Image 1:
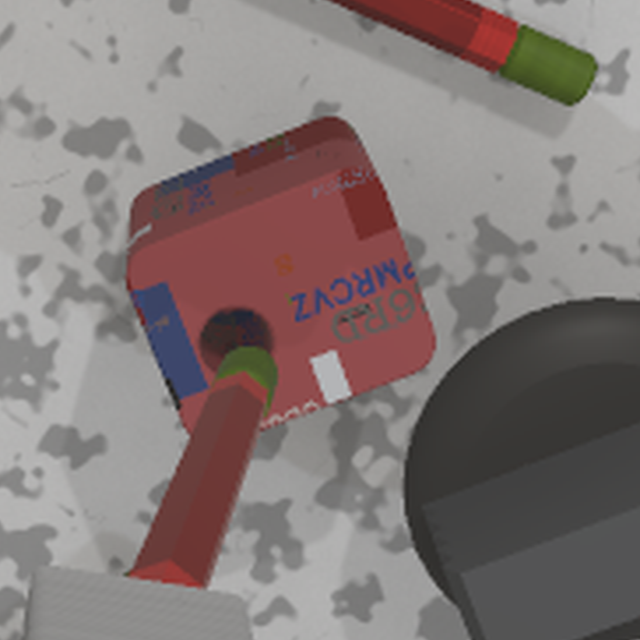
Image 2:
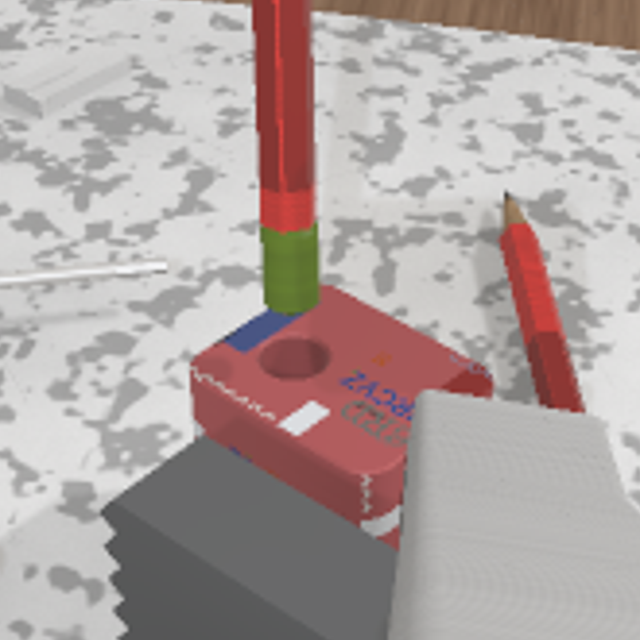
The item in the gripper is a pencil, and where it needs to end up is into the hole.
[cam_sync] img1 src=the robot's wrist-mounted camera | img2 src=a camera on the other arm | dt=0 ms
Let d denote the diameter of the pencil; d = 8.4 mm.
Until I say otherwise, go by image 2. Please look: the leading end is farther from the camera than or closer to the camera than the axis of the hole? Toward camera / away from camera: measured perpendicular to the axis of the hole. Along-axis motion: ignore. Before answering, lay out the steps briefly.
Image 2: leading end at [292, 305], hole at [293, 355]
Image 1: leading end at [249, 373], hole at [235, 345]
Let g be the gap along the axis, d the offset away from image 2's camera, and s the offset to the right in image 2
s ≈ -0.1 mm
In image 2 it looks 7.5 mm out along the axis: 0.78 g + 0.62 d = 7.5
In image 1 it looks 1.4 mm across the axis (right is positive): -0.84 d + 0.55 s = 1.4
Solving: g = 11.0 mm, d = -1.7 mm
Answer: closer
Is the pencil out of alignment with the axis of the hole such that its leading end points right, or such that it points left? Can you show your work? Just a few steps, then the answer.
Leading end at [292, 305]
30 mm back along its center line: [285, 117]
If it were straight, that would be at [291, 130]
The difference has a component of 6.2 px left
At about 7.27 px/mm, that's 6.2 / 7.27 = 0.9 mm
Its back end leans asin(0.9 / 30) = 2° that way, so its leading end points right
Answer: right
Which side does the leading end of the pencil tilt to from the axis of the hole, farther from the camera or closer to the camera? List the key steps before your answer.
If it were straight, the pencil would be seen about 53° from end-on
It's seen about 62° from end-on
Its back end leans 62 - 53 = 9° farther from the camera, so its leading end points closer to the camera
Answer: closer
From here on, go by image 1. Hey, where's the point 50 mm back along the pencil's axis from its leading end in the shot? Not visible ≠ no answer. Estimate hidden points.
[205, 487]
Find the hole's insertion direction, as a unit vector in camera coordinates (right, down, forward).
[0.03, -0.40, 0.92]
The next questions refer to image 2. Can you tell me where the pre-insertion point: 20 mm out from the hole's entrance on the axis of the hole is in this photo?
[292, 248]
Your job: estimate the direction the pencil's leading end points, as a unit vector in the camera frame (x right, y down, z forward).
[-0.02, 0.82, 0.57]
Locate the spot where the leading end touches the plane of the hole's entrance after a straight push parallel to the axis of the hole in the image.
[292, 362]
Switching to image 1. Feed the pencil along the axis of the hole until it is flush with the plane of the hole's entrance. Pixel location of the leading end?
[246, 350]
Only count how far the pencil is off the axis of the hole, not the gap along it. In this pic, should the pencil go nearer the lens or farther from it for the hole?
Nearer
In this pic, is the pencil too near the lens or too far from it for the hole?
Too far
